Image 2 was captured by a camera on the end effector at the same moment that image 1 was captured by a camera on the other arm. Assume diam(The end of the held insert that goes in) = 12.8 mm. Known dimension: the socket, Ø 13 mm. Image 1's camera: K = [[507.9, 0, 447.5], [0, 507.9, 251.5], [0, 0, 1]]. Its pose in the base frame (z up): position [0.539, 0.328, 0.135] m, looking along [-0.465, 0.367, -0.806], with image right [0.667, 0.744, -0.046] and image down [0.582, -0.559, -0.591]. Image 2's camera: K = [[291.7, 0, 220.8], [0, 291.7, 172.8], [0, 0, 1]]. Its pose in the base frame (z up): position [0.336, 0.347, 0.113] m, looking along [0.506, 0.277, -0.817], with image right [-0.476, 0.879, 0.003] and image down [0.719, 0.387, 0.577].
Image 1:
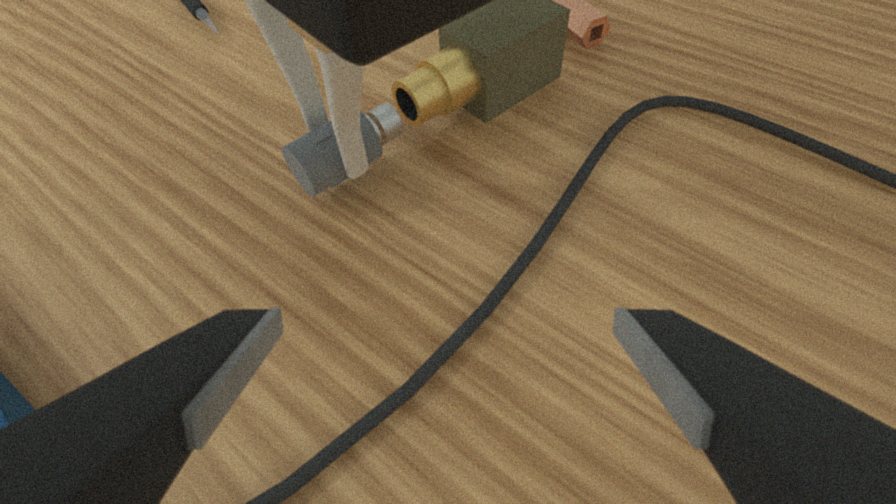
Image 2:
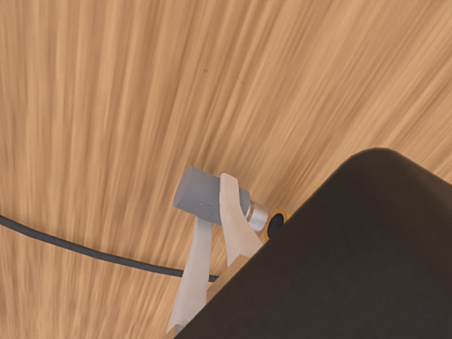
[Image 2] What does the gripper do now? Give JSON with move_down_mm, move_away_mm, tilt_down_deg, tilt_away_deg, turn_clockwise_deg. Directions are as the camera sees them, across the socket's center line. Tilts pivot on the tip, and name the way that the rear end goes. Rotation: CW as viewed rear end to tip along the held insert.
{"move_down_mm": 0.2, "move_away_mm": -2.0, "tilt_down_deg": 0, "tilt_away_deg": 0, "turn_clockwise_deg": 0}
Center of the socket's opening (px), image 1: [406, 104]
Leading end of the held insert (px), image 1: [392, 118]
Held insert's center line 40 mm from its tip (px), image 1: [298, 172]
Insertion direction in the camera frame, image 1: [0.76, -0.55, 0.36]
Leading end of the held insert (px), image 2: [260, 219]
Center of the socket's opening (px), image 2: [275, 226]
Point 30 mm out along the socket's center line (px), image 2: [219, 202]
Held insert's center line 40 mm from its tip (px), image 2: [182, 185]
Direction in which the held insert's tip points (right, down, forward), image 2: [0.87, 0.40, 0.29]
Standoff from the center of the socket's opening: 7.3 mm
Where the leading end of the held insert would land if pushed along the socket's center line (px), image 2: [273, 224]
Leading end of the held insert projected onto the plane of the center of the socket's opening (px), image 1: [408, 109]

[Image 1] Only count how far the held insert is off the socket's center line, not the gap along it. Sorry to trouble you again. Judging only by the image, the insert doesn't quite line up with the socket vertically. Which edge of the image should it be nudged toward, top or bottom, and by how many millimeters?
Top, 2.0 mm

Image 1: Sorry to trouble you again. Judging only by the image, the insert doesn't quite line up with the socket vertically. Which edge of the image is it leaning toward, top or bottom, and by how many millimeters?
Bottom, 2.0 mm
